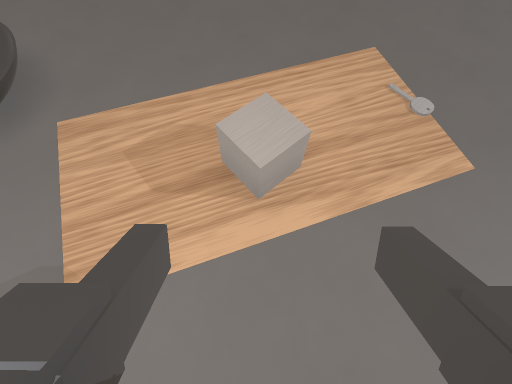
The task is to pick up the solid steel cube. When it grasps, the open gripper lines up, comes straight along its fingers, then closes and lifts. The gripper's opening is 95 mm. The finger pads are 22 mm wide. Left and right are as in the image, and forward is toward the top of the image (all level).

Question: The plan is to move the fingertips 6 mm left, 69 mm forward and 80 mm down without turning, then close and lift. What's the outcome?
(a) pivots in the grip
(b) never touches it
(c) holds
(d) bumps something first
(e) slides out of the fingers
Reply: b
